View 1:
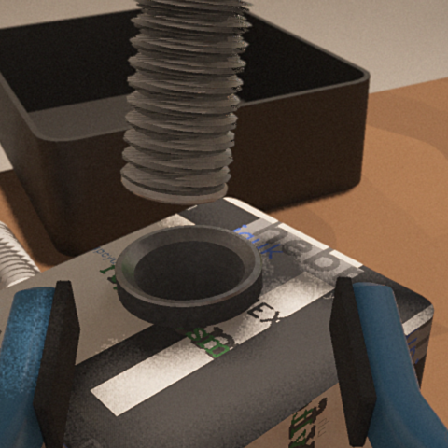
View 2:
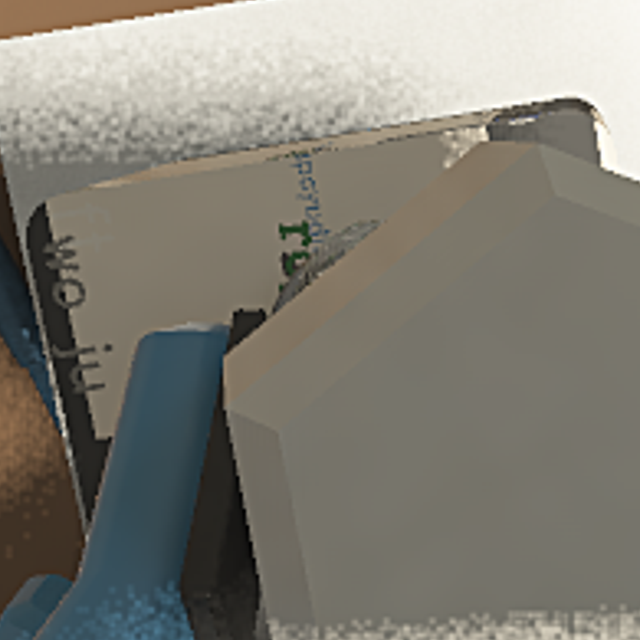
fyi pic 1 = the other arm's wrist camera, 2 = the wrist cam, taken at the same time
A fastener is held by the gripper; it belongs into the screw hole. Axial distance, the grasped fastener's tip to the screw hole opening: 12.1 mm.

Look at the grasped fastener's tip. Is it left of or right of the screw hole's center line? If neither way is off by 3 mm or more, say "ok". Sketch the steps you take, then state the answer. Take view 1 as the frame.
Leading end at (174, 187), screw hole at (188, 260)
Gap along the axis ≈ 12.1 mm
Pushed straight in, it lands at (178, 243)
Its miss has a component of 8.9 px left
Scale that way ≈ 5.33 px/mm
Offset = 8.9 / 5.33 = 1.7 mm
So: ok
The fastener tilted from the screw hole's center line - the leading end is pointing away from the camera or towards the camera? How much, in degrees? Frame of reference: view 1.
towards, 8 degrees
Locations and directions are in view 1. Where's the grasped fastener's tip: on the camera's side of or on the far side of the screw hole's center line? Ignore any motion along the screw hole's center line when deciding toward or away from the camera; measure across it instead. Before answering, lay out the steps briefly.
View 1: leading end at (174, 187), screw hole at (188, 260)
View 2: leading end at (388, 312), screw hole at (389, 351)
Let g be the gap along the axis, d the offset away from view 1's camera, and s the offset to the right in view 1
s ≈ -1.7 mm
In view 1 it looks 13.6 mm out along the axis: 0.84 g + 0.54 d = 13.6
In view 2 it looks -3.4 mm out along the axis: 0.21 g - 0.97 d - 0.07 s = -3.4
Solving: g = 12.2 mm, d = 6.3 mm
So: far side
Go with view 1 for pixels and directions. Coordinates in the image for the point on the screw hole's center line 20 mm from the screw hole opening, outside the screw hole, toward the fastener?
(182, 161)
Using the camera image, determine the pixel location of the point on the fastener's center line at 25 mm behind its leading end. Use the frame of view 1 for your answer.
(189, 44)
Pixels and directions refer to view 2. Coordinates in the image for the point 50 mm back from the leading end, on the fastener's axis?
(460, 384)
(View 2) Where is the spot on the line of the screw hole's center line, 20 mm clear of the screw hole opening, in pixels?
(367, 389)
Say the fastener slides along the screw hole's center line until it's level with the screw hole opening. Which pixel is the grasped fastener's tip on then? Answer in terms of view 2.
(400, 294)
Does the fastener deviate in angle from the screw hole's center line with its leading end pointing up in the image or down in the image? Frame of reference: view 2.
down
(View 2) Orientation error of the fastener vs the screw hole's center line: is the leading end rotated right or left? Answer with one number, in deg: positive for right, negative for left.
-12
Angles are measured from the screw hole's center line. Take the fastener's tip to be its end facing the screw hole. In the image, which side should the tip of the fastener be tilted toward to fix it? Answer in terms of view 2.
Right
